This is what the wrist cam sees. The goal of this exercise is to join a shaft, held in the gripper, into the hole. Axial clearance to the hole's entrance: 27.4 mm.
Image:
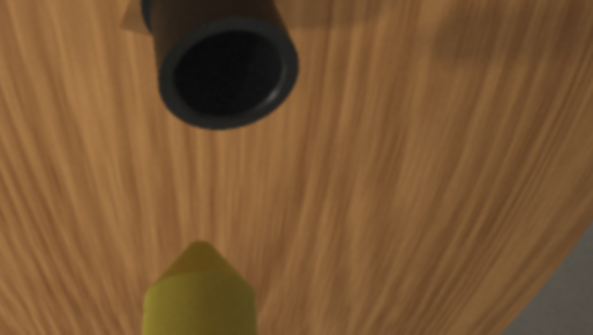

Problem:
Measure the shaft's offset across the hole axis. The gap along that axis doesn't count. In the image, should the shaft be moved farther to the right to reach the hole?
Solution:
Yes
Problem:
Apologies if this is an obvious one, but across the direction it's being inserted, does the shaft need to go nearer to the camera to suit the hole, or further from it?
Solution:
nearer
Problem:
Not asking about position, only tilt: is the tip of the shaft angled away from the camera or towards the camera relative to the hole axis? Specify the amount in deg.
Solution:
0°
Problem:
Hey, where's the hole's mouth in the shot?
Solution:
(229, 77)
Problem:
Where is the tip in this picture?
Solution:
(200, 247)
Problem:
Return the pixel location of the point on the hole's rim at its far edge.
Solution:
(236, 116)
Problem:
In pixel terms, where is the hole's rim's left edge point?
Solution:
(176, 89)
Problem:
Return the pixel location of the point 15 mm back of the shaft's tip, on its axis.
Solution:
(200, 313)
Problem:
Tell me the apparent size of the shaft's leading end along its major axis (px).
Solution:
25 px
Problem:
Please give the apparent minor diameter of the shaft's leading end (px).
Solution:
13 px
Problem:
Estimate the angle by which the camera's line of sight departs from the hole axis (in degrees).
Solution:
40°
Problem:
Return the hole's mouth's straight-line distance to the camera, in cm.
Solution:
12.6 cm
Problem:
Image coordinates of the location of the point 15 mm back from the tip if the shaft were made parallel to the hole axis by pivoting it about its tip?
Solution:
(209, 311)
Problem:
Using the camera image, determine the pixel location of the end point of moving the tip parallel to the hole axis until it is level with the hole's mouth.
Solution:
(185, 151)
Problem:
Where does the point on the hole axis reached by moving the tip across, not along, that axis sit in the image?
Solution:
(256, 173)
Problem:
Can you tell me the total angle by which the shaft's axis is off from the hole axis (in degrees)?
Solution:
6°
